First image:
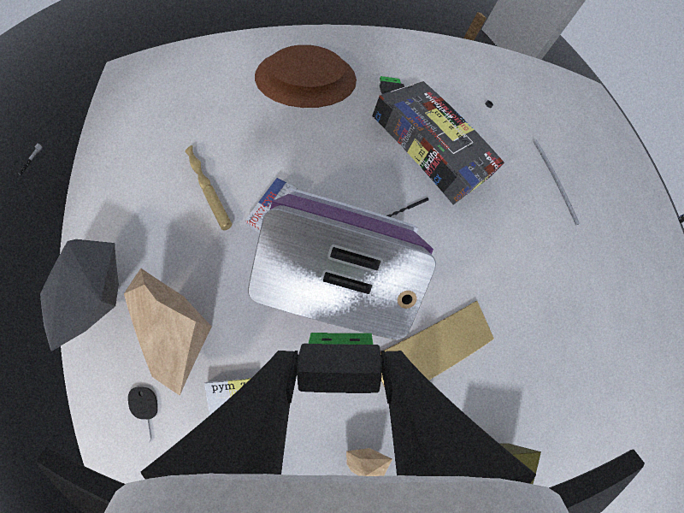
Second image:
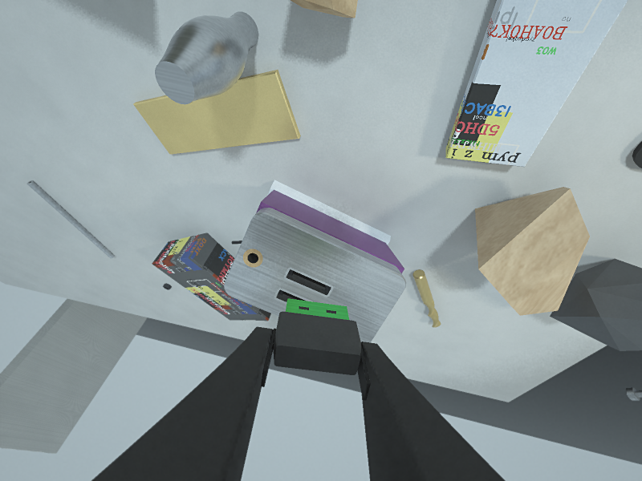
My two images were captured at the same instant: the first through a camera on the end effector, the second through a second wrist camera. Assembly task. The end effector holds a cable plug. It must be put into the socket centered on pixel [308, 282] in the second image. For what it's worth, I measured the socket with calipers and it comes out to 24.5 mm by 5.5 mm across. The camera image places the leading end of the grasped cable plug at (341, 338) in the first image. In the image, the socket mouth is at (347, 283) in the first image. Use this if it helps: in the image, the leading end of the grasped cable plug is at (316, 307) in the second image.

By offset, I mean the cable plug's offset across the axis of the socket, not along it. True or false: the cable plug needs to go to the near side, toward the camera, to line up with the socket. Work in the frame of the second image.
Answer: False
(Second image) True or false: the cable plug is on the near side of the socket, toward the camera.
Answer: True
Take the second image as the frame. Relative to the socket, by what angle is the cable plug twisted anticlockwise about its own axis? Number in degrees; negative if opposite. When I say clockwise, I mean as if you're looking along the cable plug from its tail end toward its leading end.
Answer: 16.6
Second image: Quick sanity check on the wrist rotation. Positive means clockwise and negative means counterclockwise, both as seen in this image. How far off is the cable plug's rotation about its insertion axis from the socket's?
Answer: -16.6°
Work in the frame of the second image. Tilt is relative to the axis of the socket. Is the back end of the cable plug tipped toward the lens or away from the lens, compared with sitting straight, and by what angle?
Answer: Away from the lens, 2.3°
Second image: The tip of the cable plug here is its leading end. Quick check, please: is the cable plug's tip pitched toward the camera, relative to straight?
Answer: Yes
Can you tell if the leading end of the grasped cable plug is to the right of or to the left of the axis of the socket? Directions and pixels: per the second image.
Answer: right
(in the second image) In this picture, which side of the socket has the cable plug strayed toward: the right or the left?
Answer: It has strayed toward the right.
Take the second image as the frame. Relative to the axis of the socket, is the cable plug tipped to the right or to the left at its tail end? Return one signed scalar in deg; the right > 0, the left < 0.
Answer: 0.7
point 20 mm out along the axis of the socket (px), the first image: (348, 299)
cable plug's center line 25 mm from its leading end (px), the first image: (339, 375)
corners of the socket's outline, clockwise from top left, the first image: (325, 271), (372, 284), (369, 294), (322, 281)
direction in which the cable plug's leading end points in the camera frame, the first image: [0.02, -0.24, 0.97]
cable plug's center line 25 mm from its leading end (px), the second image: (317, 351)
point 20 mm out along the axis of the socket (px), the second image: (307, 301)
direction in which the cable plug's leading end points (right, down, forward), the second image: [-0.02, -0.34, 0.94]
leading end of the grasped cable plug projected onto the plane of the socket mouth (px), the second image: (316, 269)
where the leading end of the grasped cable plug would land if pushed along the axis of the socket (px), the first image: (341, 298)
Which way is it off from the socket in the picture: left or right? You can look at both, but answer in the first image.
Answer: Left
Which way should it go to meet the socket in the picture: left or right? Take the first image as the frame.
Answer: Right
